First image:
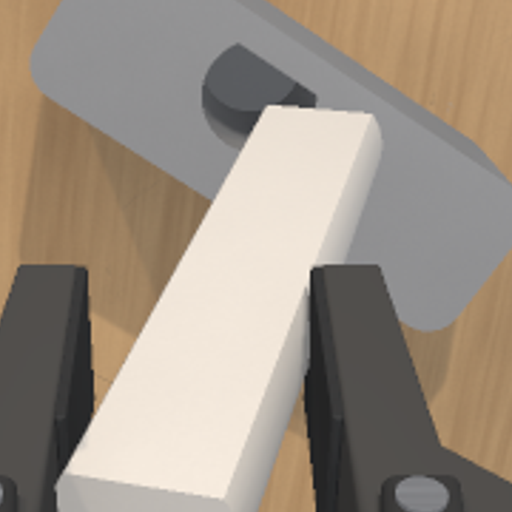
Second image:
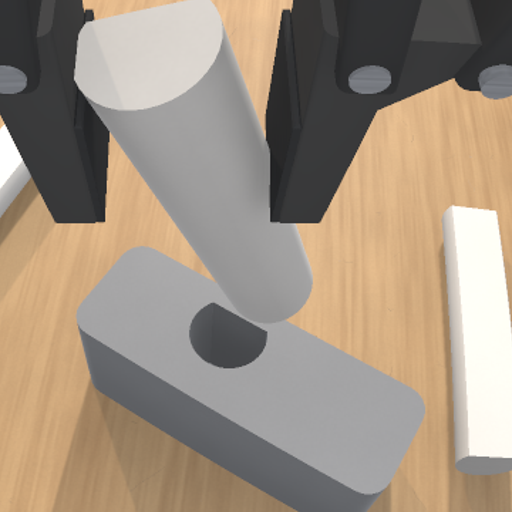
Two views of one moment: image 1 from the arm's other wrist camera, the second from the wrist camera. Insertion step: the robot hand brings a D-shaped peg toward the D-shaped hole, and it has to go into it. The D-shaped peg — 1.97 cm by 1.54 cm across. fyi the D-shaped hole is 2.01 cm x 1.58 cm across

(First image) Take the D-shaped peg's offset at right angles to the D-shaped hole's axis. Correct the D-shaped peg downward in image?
No

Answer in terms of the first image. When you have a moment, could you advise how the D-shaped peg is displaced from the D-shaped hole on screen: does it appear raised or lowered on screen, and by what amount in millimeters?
Lowered, 2 mm

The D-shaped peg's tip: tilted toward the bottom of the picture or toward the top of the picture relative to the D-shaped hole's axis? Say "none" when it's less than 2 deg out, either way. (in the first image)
up

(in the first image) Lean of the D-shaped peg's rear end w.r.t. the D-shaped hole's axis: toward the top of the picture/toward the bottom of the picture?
down

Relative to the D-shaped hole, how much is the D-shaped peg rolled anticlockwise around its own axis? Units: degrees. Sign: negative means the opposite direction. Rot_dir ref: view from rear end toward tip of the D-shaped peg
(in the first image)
33

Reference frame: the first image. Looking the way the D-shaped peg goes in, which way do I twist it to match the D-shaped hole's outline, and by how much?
Clockwise, 33°

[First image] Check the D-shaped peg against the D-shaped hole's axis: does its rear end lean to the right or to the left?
left

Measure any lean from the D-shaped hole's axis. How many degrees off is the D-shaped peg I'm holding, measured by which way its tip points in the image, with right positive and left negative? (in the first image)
16°

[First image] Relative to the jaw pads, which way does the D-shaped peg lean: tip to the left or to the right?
right
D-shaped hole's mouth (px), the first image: [259, 97]
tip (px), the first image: [318, 142]
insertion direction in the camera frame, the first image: [0.00, -0.36, 0.93]
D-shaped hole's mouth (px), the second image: [228, 333]
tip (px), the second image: [269, 281]
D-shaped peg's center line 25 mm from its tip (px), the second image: [247, 239]
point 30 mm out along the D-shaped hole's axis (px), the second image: [234, 268]
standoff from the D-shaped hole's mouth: 27 mm
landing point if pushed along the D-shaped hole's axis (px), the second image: [259, 338]
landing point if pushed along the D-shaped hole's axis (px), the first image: [304, 106]

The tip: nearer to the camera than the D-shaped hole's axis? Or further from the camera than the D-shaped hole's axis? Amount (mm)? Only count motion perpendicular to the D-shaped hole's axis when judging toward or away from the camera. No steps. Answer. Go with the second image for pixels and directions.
0 mm
